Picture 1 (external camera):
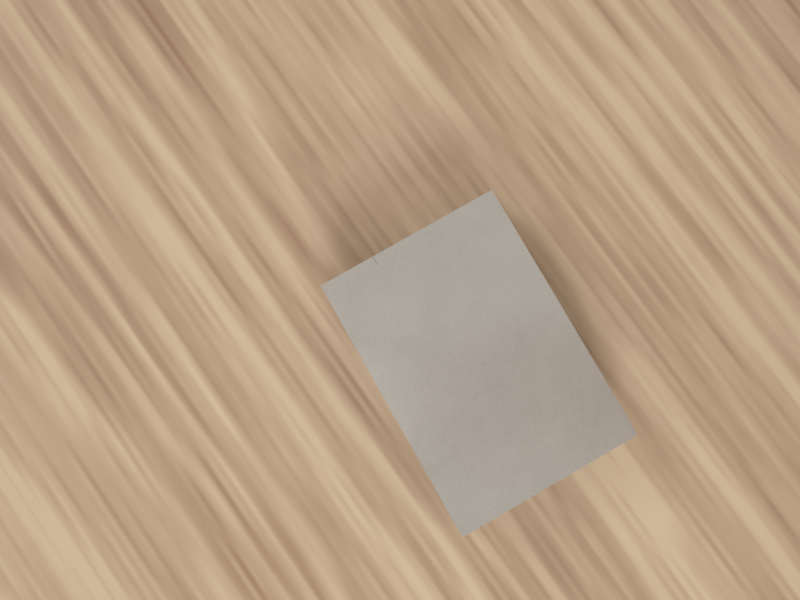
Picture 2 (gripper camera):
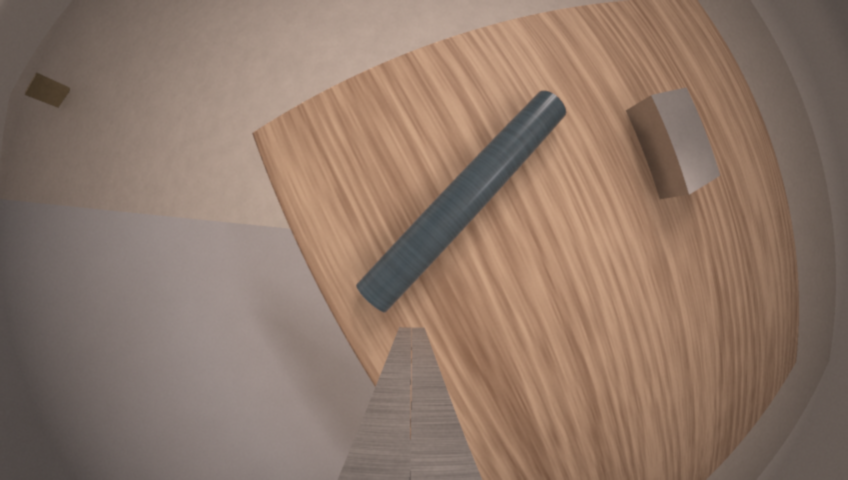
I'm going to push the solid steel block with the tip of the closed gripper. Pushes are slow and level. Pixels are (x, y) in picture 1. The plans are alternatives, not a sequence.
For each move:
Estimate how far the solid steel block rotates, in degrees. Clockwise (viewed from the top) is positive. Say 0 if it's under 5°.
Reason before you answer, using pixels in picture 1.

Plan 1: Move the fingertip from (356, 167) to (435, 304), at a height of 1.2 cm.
Center of mass: (472, 363)
The line of the push goes through the center of mass.
That leaves almost no lever to turn it.
Answer: 0

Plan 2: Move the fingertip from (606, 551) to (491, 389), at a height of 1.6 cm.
Center of mass: (472, 363)
The line of the push goes through the center of mass.
That leaves almost no lever to turn it.
Answer: 0
